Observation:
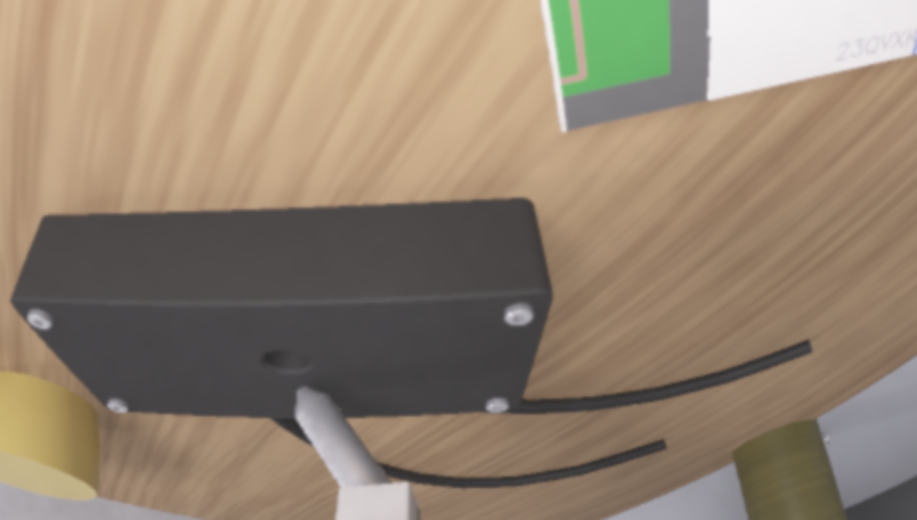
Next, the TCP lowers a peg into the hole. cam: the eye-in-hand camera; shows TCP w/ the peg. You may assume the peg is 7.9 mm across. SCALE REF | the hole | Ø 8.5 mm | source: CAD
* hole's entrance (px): (286, 363)
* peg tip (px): (302, 390)
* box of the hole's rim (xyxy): [263, 352, 309, 373]
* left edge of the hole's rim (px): (263, 361)
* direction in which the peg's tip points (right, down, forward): [-0.54, -0.50, 0.67]
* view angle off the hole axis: 63.7°
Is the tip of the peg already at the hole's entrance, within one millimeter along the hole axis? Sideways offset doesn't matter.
yes
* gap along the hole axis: 0.8 mm
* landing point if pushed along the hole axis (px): (303, 387)
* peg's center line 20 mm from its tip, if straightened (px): (298, 488)
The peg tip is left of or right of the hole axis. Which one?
right
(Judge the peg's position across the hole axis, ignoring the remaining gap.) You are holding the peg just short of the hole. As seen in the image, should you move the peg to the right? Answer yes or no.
No
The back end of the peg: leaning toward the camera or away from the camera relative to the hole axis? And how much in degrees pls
toward, 13.9°
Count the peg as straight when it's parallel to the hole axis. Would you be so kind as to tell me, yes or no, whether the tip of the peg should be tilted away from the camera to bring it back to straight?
No
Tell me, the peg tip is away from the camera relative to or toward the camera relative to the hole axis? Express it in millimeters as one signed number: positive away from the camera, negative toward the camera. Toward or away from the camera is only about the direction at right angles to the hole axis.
10.2
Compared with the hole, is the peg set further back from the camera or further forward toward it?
Further back
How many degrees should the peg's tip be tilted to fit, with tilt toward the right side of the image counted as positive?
29.7°
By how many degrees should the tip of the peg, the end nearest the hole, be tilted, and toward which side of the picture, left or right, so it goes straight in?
29.7° to the right
